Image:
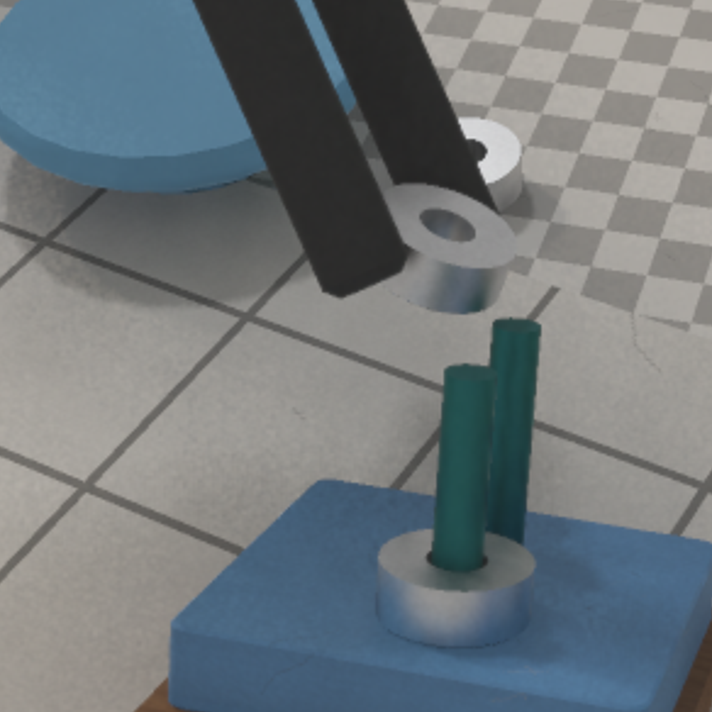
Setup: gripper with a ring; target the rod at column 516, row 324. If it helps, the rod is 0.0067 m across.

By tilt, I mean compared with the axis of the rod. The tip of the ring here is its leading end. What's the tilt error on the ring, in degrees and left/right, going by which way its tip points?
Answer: 15° left
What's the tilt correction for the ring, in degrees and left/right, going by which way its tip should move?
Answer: 15° right
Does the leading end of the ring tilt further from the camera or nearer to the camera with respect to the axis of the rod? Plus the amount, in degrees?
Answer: 14° further
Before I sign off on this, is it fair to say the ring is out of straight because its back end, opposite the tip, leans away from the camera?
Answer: No
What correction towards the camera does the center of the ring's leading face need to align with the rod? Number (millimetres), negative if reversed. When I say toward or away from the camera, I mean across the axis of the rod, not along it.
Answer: 5.9
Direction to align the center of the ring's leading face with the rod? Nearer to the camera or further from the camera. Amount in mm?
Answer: 5.9 mm nearer
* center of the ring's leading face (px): (429,272)
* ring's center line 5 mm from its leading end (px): (441,242)
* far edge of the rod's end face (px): (516,317)
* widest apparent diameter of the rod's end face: 49 px
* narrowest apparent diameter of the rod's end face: 14 px
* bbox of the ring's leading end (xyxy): [358, 230, 498, 315]
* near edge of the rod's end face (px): (516,332)
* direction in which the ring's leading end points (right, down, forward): [-0.37, 0.81, 0.46]
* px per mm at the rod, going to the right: 7.4
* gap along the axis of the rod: 4.8 mm
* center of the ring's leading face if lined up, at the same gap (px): (519,290)
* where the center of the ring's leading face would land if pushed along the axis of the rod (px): (427,305)
